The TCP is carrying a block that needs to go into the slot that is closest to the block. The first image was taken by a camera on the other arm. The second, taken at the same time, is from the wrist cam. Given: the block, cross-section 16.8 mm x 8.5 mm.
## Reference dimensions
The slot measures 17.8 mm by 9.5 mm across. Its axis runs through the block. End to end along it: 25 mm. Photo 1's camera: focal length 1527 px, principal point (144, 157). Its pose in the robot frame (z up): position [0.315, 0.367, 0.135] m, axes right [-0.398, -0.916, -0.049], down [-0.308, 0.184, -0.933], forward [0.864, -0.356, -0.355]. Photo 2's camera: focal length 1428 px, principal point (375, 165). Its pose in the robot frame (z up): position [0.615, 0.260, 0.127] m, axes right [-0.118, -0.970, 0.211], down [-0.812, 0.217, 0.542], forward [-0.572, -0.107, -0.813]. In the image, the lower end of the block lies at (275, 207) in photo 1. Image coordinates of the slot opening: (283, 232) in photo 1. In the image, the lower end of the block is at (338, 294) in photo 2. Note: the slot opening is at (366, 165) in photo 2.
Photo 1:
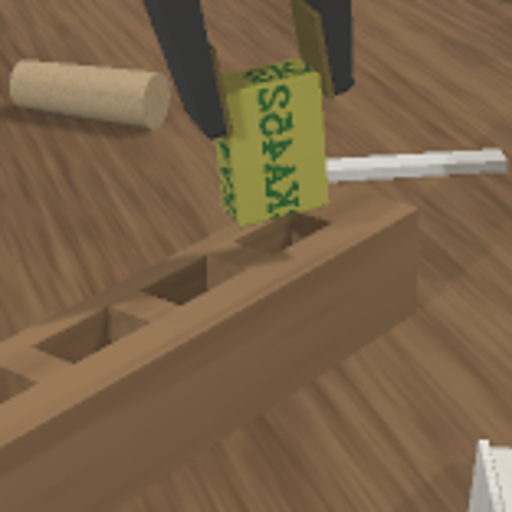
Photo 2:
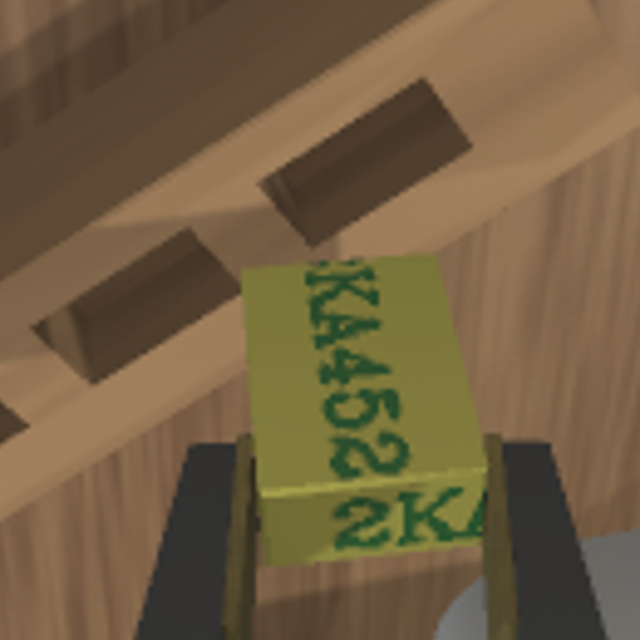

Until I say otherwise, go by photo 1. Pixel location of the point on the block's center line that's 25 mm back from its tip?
(263, 76)

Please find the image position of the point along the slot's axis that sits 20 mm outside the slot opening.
(281, 129)

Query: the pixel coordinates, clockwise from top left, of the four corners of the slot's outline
(232, 241), (292, 210), (333, 222), (274, 254)

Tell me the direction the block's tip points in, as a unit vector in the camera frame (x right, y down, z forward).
[0.12, 0.90, 0.42]

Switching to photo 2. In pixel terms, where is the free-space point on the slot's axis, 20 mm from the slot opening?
(418, 303)

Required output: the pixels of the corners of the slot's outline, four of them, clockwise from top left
(255, 183), (423, 75), (474, 147), (312, 249)

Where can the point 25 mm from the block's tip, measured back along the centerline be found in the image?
(375, 519)

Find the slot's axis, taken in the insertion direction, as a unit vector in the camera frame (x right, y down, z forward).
[-0.21, -0.54, 0.81]

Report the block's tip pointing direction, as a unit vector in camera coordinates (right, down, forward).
[-0.13, -0.59, 0.80]

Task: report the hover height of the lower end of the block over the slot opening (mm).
8.4 mm

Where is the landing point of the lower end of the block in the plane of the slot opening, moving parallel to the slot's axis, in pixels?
(321, 238)

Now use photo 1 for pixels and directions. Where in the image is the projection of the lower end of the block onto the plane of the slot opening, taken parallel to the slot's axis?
(276, 251)

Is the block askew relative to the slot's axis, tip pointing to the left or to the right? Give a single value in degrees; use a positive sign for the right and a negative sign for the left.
+3.6

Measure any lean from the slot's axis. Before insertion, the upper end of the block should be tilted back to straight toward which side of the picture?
Right

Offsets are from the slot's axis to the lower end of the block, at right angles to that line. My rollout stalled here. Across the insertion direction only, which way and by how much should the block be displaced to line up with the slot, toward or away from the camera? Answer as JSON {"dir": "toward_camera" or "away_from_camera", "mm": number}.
{"dir": "away_from_camera", "mm": 8.5}

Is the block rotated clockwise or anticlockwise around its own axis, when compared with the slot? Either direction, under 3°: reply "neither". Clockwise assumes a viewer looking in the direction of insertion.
Clockwise

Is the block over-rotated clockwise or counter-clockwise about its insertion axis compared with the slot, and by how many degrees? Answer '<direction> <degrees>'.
clockwise 30.3

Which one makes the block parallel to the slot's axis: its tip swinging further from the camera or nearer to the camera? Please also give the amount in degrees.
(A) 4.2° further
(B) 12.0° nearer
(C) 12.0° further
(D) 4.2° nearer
D

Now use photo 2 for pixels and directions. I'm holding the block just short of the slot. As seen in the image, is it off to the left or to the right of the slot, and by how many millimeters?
To the left, 6.0 mm

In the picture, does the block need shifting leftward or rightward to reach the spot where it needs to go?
It needs shifting rightward.
